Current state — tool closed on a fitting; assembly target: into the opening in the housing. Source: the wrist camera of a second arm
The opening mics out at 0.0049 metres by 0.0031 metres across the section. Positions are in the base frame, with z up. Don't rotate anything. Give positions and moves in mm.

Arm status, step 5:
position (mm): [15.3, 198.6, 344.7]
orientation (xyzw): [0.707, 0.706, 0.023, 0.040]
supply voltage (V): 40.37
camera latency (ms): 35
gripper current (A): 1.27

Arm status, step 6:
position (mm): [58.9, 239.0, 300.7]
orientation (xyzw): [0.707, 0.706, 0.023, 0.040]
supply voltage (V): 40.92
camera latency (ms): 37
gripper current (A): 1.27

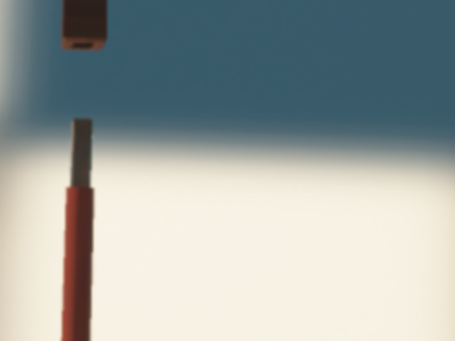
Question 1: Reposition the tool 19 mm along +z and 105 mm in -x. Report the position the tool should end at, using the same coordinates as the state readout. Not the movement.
[-46.1, 239.0, 319.7]
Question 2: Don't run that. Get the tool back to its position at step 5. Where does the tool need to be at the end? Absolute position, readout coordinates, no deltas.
[15.3, 198.6, 344.7]
